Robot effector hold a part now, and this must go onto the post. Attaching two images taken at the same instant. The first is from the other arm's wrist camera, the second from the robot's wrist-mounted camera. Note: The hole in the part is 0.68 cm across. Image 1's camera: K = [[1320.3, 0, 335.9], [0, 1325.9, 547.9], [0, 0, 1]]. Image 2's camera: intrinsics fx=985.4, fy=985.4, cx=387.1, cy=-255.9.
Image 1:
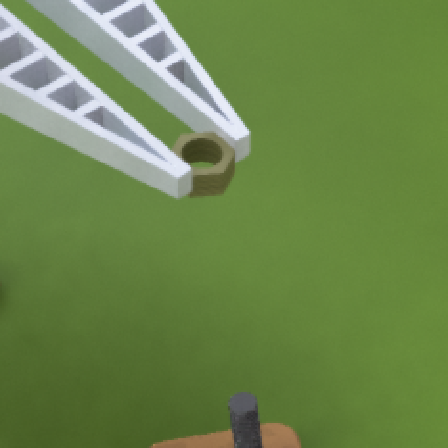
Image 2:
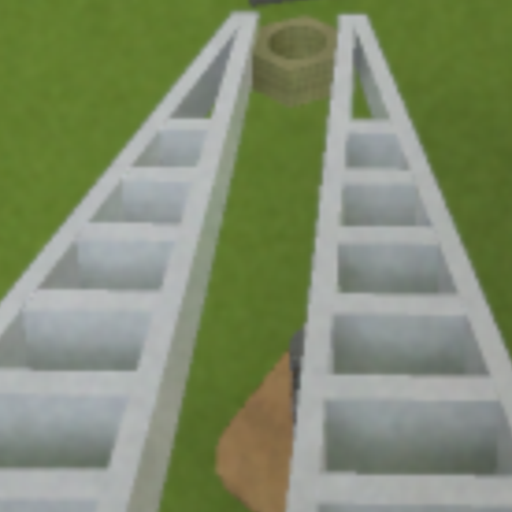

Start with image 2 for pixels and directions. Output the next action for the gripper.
Tilt the part's tail end 9 degrees closer to the camera, pivoting on its lower end. Shift the part 2.4 mm farther from the camera. Then guide it straight on.
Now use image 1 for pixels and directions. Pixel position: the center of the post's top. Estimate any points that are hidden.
[242, 402]
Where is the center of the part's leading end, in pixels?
[202, 176]
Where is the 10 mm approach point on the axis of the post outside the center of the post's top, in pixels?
[237, 366]
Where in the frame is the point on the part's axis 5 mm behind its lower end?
[202, 153]
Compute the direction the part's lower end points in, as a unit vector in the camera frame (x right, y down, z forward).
[-0.08, 0.50, 0.86]
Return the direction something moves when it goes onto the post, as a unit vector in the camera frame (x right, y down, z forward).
[0.04, 0.59, 0.80]
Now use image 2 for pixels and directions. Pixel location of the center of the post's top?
[309, 344]
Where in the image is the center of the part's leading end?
[298, 79]
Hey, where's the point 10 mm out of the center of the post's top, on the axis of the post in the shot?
[307, 299]
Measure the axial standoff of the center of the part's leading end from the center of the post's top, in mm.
53.2
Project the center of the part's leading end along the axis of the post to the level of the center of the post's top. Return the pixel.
[308, 362]
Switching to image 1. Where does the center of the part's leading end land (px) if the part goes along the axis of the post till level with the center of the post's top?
[233, 396]
